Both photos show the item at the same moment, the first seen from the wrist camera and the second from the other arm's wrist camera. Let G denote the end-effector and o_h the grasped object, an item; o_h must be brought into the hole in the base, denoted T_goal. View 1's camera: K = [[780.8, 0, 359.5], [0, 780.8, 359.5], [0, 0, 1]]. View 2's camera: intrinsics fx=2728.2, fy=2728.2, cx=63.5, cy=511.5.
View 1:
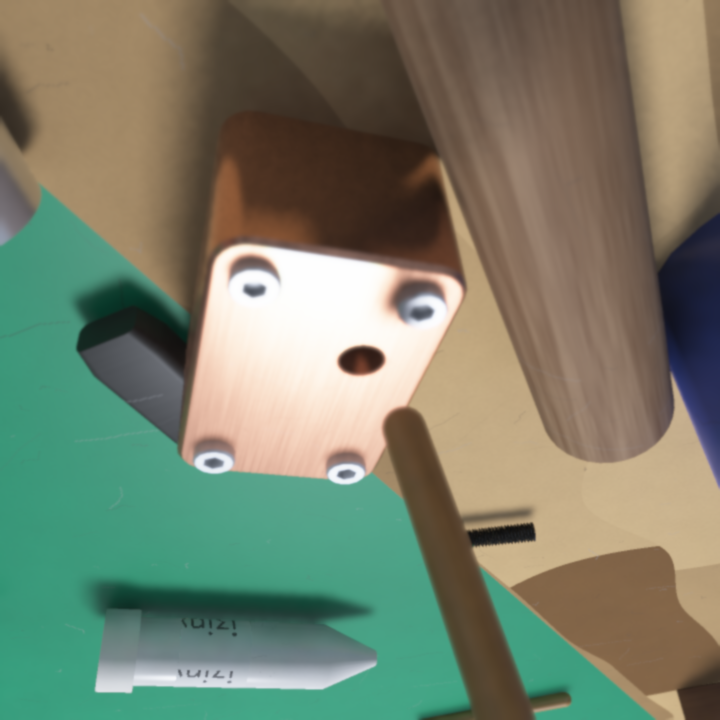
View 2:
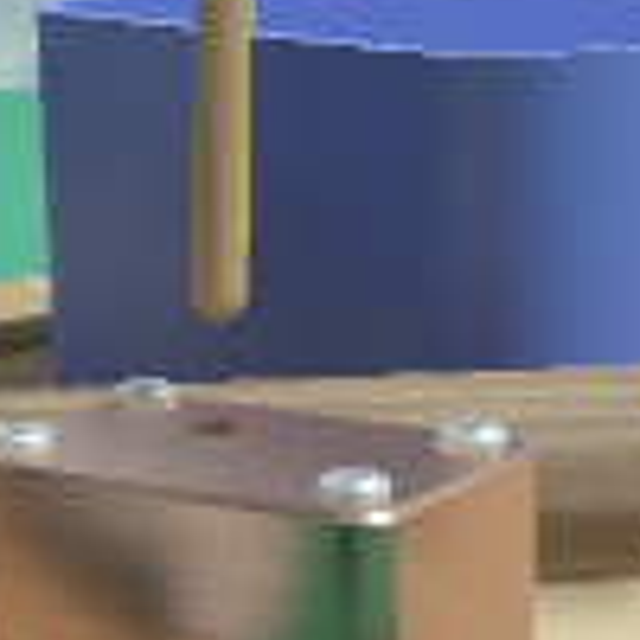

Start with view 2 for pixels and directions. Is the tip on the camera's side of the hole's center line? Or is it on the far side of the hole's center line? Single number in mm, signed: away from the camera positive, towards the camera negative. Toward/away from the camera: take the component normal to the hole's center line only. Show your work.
View 2: tip at (218, 322), hole at (221, 427)
View 1: tip at (398, 411), hole at (361, 360)
Let g be the gap along the axis, d the offset away from view 2's camera, and s the offset to the right in view 2
s ≈ 0.0 mm
In view 2 it looks 10.2 mm out along the axis: 0.97 g + 0.24 d = 10.2
In view 1 it looks 3.9 mm across the axis (right is positive): 0.96 d + 0.28 s = 3.9
Solving: g = 9.5 mm, d = 4.1 mm
So: 4.1

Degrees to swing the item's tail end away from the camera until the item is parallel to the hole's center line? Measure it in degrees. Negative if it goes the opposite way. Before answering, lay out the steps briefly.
If it were straight, the item would be seen about 79° from end-on
It's seen about 88° from end-on
Its tail end leans 88 - 79 = 9° away from the camera, so its tip points towards the camera
So: -9

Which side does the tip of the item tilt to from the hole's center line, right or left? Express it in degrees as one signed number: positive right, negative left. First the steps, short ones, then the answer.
Tip at (218, 322)
20 mm back along its center line: (221, 114)
If it were straight, that would be at (212, 115)
The difference has a component of 9.2 px right
At about 10.47 px/mm, that's 9.2 / 10.47 = 0.9 mm
Its tail end leans asin(0.9 / 20) = 3° that way, so its tip points left
So: -3

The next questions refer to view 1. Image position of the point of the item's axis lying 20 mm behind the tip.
(448, 556)

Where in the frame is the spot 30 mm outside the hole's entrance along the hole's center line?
(380, 574)

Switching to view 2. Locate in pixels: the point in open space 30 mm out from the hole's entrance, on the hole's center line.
(212, 116)

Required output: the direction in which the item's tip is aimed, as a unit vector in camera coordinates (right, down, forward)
[-0.01, 1.00, 0.10]

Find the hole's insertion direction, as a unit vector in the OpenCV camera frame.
[0.04, 0.96, 0.26]

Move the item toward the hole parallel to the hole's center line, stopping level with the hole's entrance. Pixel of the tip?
(221, 417)

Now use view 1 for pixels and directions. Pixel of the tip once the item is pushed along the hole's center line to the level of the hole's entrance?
(390, 352)
